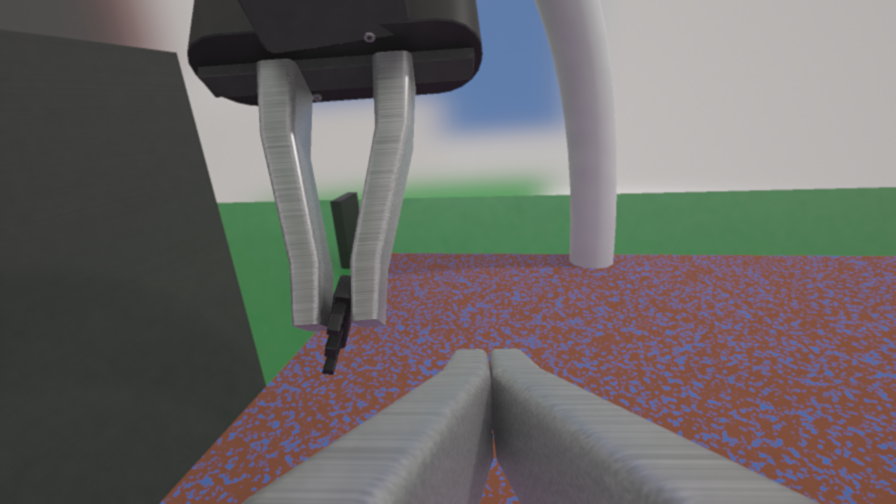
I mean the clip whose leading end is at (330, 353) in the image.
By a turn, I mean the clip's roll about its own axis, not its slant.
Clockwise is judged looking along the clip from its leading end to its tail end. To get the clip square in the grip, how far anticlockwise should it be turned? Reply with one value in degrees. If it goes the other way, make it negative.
16
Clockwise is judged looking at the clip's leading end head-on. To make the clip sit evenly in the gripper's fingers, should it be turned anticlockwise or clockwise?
Anticlockwise
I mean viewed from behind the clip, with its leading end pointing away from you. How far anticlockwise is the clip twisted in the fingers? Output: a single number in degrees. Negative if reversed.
16
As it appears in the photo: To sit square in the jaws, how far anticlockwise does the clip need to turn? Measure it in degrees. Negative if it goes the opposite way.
16
